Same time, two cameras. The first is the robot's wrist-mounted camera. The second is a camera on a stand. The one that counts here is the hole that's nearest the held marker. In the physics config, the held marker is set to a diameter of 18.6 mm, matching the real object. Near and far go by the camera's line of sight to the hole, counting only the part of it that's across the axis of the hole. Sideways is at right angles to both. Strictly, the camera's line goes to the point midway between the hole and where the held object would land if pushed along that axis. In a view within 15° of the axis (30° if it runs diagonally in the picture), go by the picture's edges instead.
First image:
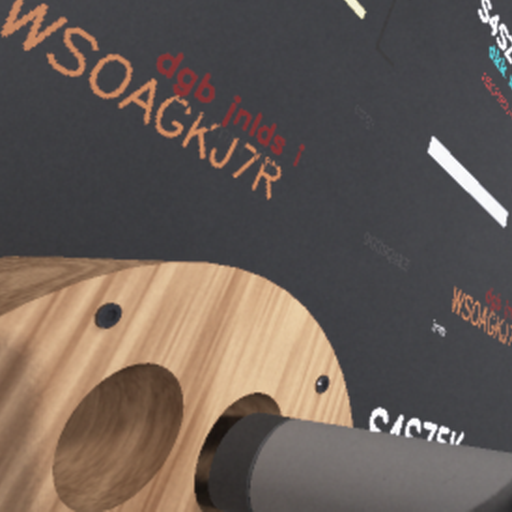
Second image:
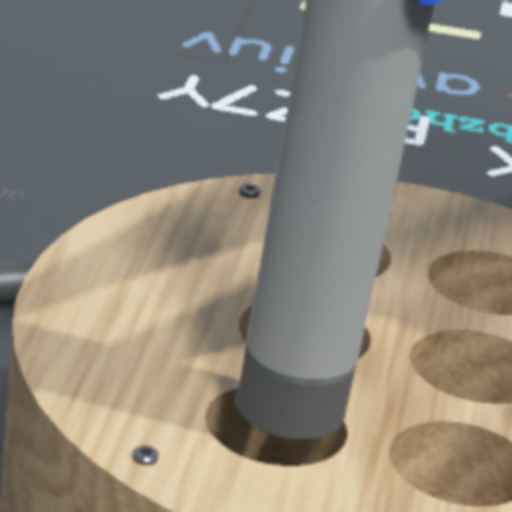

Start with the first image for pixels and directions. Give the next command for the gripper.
It's lined up and straight, so push it straight in.
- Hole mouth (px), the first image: (242, 453)
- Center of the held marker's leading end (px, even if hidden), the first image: (242, 459)
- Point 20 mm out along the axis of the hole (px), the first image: (310, 466)
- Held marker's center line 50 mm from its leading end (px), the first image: (432, 498)
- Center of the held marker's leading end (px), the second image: (289, 411)
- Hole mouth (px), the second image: (276, 424)
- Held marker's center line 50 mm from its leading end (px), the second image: (341, 143)
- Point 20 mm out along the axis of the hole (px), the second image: (293, 324)
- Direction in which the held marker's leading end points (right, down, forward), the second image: [-0.09, 0.80, 0.60]
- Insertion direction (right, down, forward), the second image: [-0.07, 0.80, 0.60]
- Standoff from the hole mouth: 2.4 mm
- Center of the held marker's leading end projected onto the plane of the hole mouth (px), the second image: (287, 422)
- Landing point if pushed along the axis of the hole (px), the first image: (234, 458)
